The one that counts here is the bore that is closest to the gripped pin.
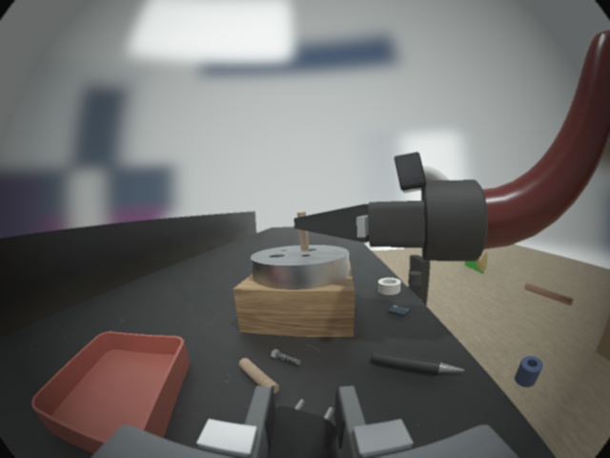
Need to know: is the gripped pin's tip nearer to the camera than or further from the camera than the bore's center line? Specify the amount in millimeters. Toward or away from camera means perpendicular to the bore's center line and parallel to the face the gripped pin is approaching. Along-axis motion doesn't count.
Unclear from this view: probably between 7 mm nearer and 16 mm further. A closer look or another angle would help.
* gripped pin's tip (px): [305, 250]
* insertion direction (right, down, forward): [0.05, 0.99, 0.09]
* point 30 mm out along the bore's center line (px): [304, 229]
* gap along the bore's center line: 6 mm
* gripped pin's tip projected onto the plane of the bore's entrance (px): [305, 255]

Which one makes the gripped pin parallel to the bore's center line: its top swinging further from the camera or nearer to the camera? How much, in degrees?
Unclear from this view: probably between 5 deg nearer and 23 deg further. I'd look again from closer, or from another side.
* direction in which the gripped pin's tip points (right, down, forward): [0.10, 0.98, 0.17]
